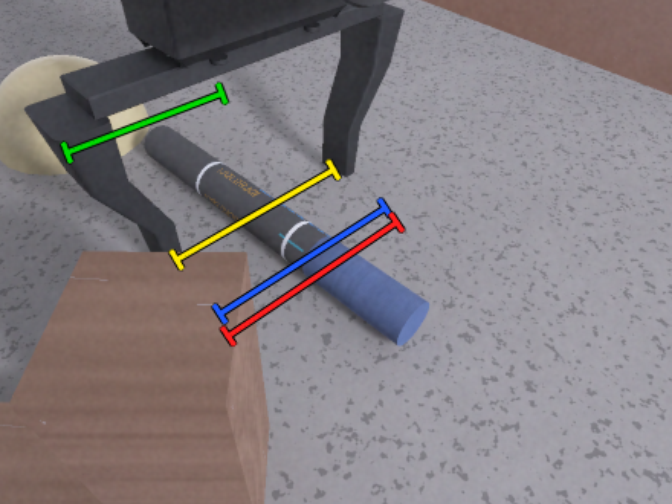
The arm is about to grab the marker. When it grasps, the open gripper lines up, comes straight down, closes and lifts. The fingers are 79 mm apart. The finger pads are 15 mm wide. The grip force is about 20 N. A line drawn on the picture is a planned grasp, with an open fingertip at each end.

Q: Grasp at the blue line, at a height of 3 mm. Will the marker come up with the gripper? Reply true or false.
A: true
